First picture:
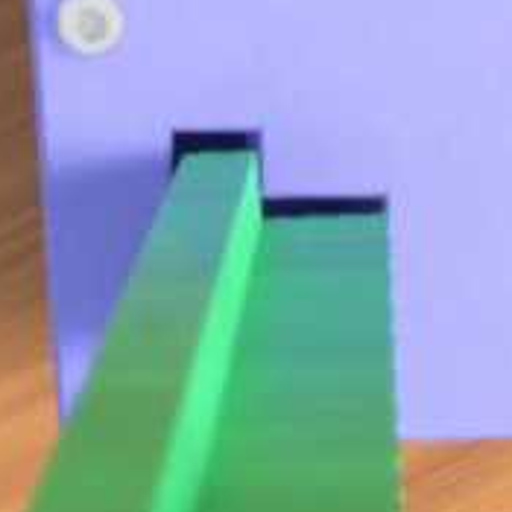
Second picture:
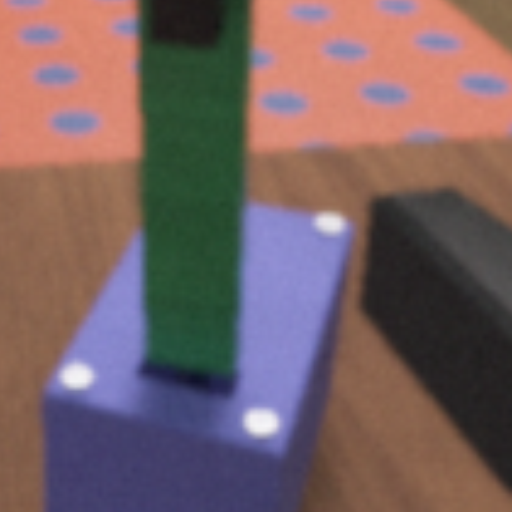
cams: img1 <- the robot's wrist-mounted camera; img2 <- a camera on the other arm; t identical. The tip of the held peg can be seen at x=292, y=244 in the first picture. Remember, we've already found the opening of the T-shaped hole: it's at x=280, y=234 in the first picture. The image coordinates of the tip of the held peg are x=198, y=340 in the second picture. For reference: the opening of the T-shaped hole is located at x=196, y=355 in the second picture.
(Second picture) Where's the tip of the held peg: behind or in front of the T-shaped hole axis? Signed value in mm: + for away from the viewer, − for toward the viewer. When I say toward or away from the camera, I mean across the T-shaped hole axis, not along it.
1.0
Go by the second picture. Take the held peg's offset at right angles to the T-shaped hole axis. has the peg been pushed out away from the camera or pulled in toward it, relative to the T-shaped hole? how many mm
pushed out away from the camera, 1.0 mm
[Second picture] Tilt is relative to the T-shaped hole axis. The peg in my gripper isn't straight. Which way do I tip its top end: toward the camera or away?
Away from the camera.
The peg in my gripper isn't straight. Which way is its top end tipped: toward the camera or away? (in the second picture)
Toward the camera.
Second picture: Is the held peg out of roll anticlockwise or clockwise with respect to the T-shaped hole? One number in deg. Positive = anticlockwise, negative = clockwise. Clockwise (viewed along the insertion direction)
3.6
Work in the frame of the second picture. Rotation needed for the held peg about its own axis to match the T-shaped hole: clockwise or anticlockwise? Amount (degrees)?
clockwise, 3.6°
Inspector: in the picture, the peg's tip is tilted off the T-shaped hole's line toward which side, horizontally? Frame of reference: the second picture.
Right
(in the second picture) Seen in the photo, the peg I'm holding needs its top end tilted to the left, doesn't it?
No
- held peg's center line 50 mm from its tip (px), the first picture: x=264, y=433
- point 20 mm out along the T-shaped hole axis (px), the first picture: x=295, y=296
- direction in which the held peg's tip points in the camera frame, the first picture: [-0.06, -0.39, 0.92]
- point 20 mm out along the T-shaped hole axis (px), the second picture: x=201, y=277
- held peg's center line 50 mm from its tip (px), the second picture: x=201, y=142
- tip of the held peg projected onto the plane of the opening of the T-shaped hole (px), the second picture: x=197, y=352
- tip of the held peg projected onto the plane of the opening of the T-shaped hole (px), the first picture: x=290, y=234
